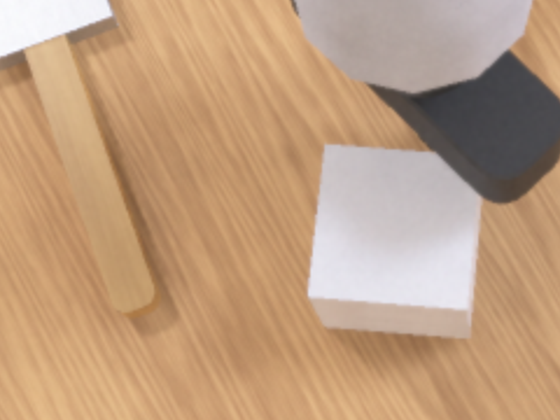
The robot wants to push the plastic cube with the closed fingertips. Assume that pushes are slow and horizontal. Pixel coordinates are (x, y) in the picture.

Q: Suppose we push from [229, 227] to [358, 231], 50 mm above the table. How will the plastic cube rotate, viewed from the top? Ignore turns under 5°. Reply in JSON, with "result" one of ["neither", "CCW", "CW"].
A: {"result": "neither"}
